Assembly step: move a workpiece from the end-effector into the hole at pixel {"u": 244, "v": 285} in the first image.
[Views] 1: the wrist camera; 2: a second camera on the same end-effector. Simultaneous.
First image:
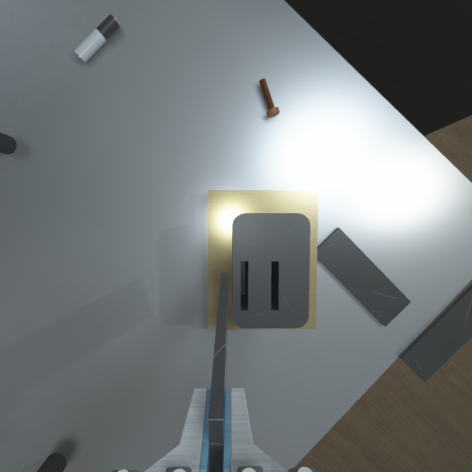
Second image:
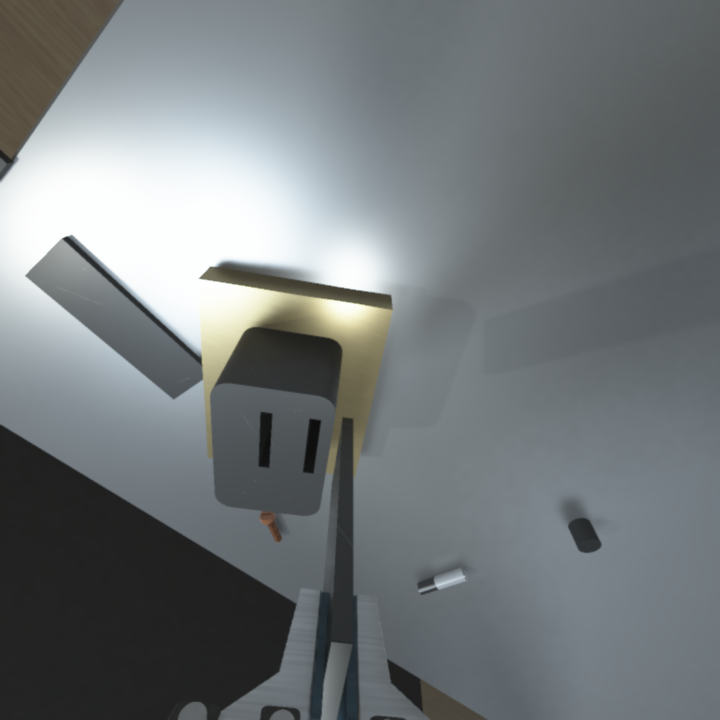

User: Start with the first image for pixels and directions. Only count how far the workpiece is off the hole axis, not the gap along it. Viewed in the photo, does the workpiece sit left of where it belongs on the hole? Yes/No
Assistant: Yes

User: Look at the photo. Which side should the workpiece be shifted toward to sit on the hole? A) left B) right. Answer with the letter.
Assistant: B

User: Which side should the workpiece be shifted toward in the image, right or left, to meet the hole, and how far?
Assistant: Right, 13.5 mm

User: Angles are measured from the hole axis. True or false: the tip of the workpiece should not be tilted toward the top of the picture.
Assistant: True

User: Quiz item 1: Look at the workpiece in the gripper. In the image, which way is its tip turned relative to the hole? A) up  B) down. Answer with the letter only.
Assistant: A

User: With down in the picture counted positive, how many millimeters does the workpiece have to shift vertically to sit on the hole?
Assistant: -5.2 mm

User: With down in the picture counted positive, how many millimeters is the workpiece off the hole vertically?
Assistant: 5.2 mm
